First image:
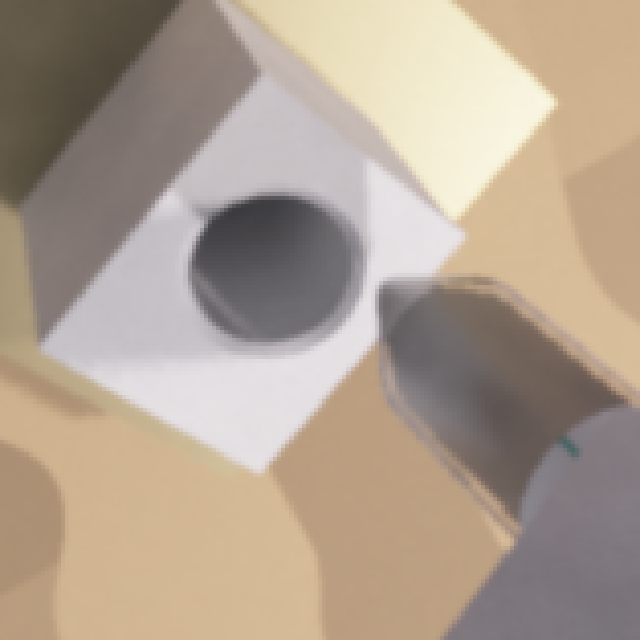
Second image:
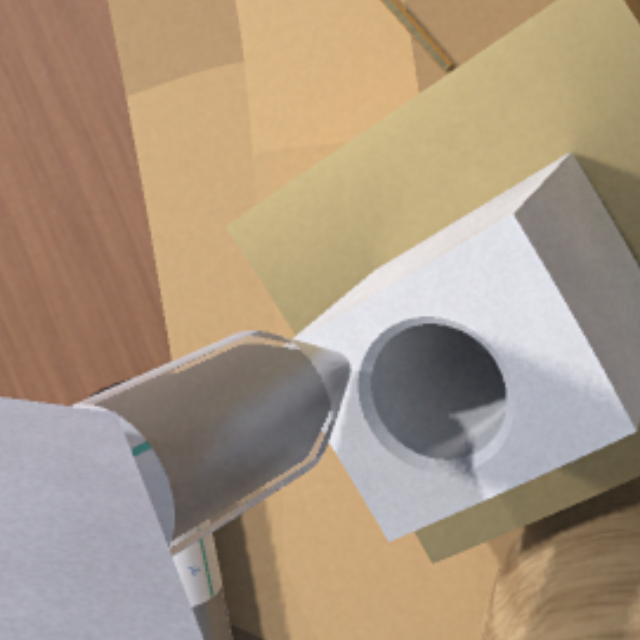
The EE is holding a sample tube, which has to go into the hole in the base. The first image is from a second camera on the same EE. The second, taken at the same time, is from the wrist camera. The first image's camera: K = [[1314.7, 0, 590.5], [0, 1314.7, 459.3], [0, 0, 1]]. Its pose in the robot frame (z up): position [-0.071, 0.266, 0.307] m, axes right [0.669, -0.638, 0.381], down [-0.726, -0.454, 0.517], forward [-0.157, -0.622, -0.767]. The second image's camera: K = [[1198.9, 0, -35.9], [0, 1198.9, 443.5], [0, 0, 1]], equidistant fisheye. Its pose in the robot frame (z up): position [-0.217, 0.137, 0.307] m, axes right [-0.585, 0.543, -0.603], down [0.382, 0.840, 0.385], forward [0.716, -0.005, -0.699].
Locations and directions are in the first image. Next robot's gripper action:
Swing the sample tube's tail end 9 deg left and 4 deg towards the camera, pivoting on its tip. Move the sample tube 15.9 mm left and 9.3 mm towards the camera. Then guide it straight in.
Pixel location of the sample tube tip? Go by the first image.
(393, 294)
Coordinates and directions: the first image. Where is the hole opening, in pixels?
(274, 275)
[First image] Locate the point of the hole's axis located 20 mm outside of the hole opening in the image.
(299, 327)
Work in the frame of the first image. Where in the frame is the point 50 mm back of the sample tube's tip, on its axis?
(542, 433)
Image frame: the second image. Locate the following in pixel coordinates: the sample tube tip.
(335, 368)
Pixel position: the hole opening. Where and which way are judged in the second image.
(435, 396)
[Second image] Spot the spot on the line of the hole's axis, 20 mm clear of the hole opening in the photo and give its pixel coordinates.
(402, 437)
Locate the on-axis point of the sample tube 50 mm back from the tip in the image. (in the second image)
(173, 454)
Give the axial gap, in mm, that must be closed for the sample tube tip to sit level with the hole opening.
8.0 mm
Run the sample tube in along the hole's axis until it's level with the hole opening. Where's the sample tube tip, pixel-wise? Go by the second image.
(350, 354)
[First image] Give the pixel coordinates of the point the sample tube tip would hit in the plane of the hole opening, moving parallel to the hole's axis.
(381, 275)
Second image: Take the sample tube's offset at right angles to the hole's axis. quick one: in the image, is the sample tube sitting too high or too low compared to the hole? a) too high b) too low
a
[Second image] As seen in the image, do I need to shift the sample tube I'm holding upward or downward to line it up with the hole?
downward
